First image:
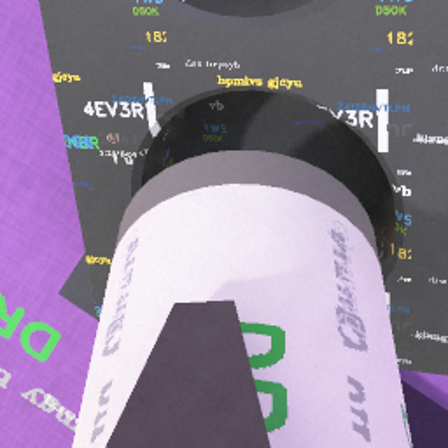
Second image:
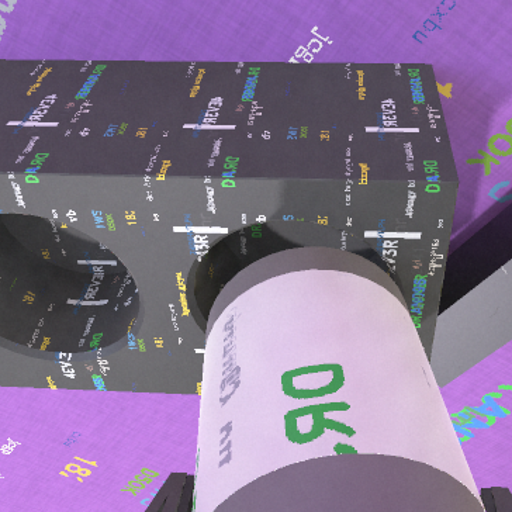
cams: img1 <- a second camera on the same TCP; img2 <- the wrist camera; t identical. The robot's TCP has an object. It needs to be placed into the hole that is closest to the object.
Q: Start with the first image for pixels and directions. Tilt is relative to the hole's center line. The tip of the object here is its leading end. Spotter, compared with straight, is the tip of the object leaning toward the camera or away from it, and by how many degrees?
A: Toward the camera, 4°

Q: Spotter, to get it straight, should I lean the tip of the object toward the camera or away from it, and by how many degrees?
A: Away from the camera, 4°

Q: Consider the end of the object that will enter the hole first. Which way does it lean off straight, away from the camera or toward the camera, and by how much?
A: Toward the camera, 4°

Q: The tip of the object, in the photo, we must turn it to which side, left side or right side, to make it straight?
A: right

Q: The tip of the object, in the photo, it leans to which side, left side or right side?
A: left

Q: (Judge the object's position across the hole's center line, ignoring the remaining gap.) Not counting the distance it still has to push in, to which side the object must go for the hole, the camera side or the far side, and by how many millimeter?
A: To the camera side, 4.8 mm.
